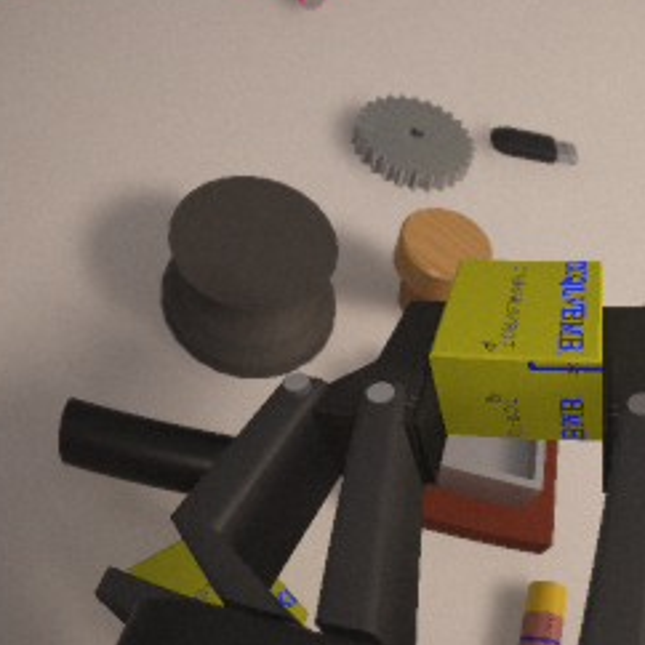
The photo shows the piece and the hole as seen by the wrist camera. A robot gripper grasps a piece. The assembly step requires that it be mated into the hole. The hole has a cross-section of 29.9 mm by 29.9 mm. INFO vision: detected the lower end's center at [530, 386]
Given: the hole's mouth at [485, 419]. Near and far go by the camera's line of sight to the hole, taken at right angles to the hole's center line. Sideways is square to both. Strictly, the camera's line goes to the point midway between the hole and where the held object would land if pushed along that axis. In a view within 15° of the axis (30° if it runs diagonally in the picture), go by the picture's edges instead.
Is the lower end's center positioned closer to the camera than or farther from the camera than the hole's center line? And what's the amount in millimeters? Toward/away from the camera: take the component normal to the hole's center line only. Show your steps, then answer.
Lower end at [530, 386], hole at [485, 419]
Gap along the axis ≈ 46.1 mm
Pushed straight in, it lands at [468, 473]
Its miss has a component of 55.1 px closer to the camera
Scale that way ≈ 3.16 px/mm
Offset = 55.1 / 3.16 = 17.4 mm
Answer: 17.4 mm closer

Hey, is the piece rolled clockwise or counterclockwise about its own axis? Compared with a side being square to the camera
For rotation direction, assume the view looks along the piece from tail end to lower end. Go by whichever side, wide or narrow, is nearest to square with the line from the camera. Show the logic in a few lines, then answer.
Across its lower end, its midline runs from [463, 383] to [599, 388]
Square to the camera, that would run from [462, 391] to [599, 380]
So it's rolled about 9° clockwise
Answer: clockwise

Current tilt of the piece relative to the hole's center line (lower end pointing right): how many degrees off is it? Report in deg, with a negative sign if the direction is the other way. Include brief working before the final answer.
Lower end at [530, 386]
20 mm back along its center line: [523, 311]
If it were straight, that would be at [569, 331]
The difference has a component of 49.3 px left
At about 5.54 px/mm, that's 49.3 / 5.54 = 8.9 mm
Its tail end leans asin(8.9 / 20) = 26° that way, so its lower end points right
Answer: 26

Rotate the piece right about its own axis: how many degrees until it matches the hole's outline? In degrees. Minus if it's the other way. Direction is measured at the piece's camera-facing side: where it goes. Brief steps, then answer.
Across its lower end, its midline runs from [463, 383] to [599, 388]
Matched to the hole, that would run from [462, 385] to [599, 386]
So it's rolled about 2° left
Answer: 2
